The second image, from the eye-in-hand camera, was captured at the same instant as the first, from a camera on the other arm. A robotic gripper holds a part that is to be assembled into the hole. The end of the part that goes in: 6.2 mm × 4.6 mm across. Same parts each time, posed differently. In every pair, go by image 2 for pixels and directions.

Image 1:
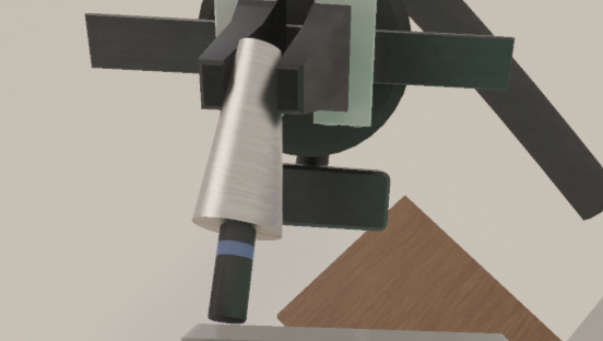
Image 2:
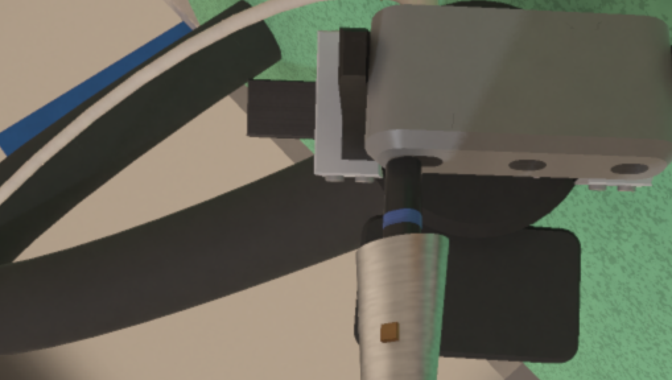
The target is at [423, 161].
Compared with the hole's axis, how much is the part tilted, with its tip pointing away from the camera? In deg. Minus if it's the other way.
13.8
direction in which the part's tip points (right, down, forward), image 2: [-0.01, -0.86, 0.51]

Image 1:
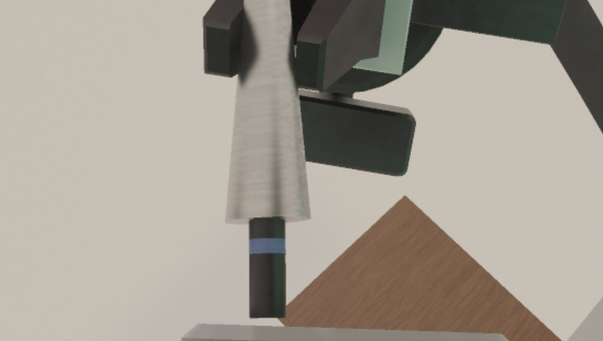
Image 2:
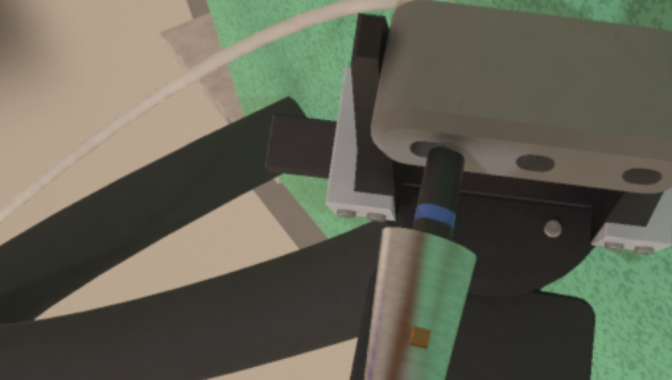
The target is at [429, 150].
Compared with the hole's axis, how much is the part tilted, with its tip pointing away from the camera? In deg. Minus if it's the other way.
-2.5
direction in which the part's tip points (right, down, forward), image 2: [0.17, -0.89, 0.42]

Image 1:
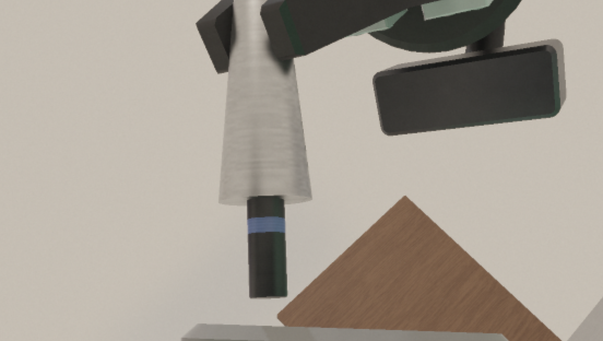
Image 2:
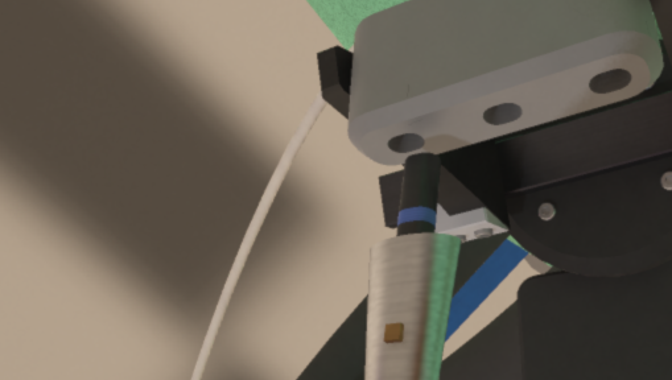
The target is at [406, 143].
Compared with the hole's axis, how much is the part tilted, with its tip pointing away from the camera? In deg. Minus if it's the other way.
-2.2
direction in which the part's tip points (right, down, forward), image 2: [0.07, -0.87, 0.48]

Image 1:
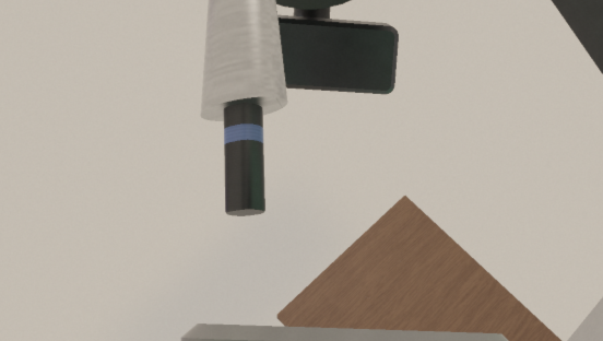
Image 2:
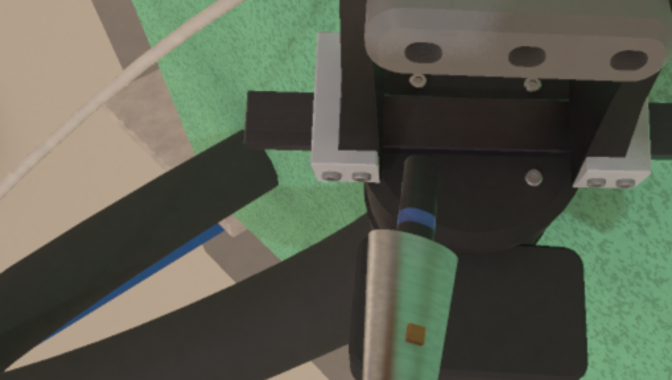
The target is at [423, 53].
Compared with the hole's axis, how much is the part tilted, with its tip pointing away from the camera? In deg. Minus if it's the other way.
-0.4
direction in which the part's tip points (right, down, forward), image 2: [0.07, -0.86, 0.51]

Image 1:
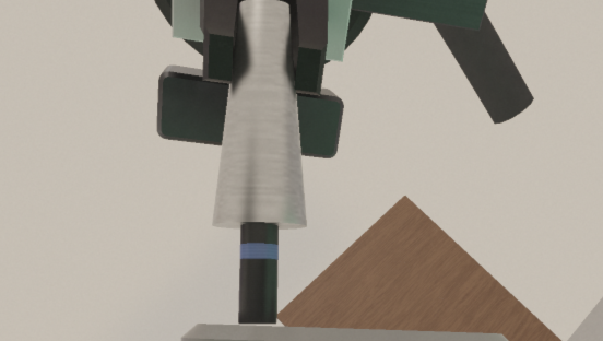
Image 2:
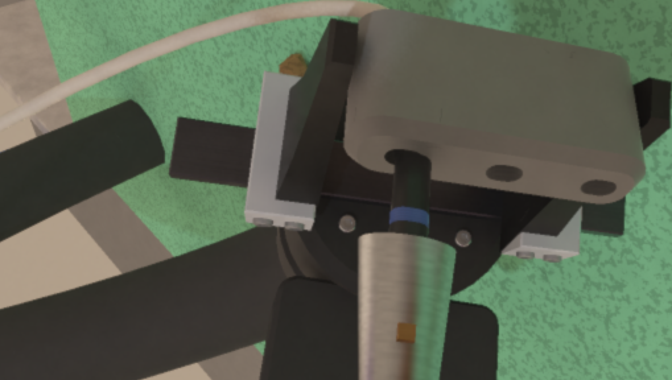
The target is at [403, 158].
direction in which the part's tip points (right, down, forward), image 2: [0.04, -0.87, 0.49]

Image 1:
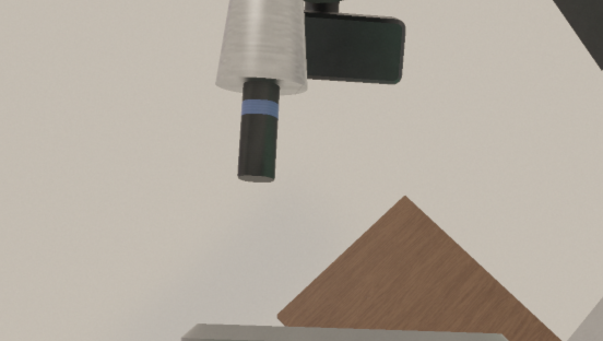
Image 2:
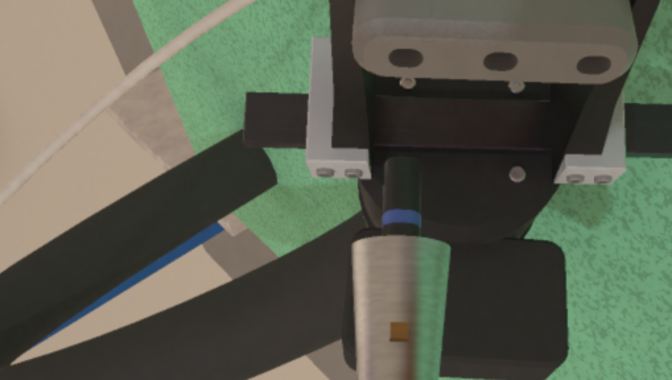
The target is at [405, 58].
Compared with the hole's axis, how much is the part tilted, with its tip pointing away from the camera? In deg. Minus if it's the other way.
0.0
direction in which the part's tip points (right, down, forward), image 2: [-0.01, -0.86, 0.51]
